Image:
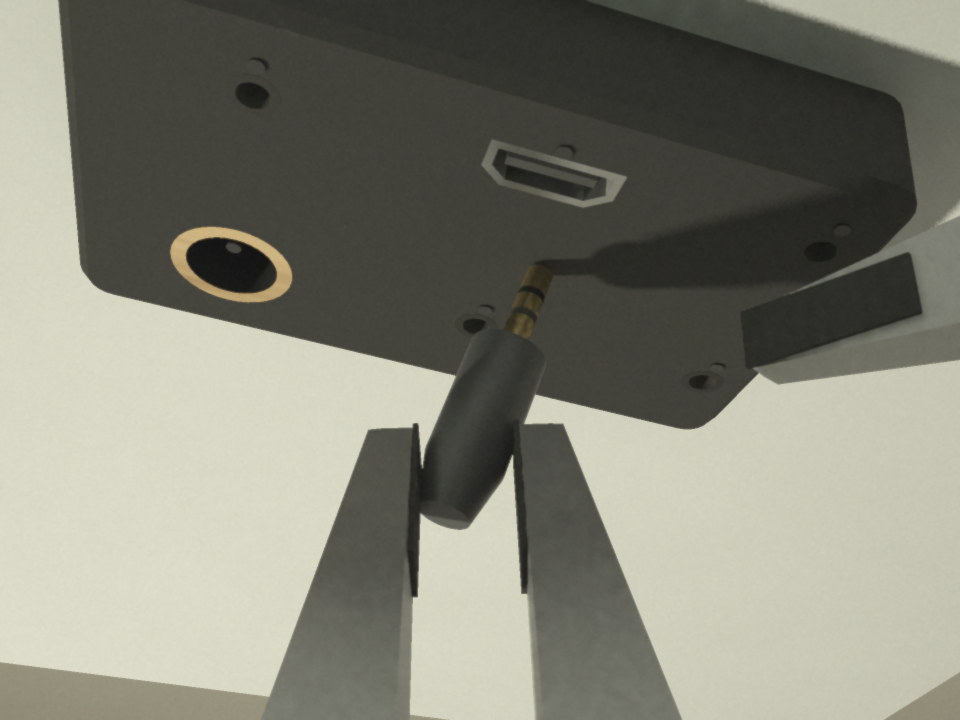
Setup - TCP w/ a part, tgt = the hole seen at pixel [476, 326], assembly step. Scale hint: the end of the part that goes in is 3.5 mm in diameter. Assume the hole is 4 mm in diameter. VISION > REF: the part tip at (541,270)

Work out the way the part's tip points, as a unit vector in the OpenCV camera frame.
[0.33, -0.79, 0.52]
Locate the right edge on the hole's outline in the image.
(490,327)
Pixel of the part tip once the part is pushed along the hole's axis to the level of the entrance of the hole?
(541,267)
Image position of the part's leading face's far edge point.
(540,275)
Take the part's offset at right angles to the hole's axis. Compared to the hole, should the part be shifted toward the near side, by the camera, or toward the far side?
Toward the far side, 15.5 mm.
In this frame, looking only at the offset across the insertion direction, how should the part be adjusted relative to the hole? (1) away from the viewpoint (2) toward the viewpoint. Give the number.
1
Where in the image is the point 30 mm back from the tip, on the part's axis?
(465,461)
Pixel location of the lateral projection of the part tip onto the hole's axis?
(475,328)
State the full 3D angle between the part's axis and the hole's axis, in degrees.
13°
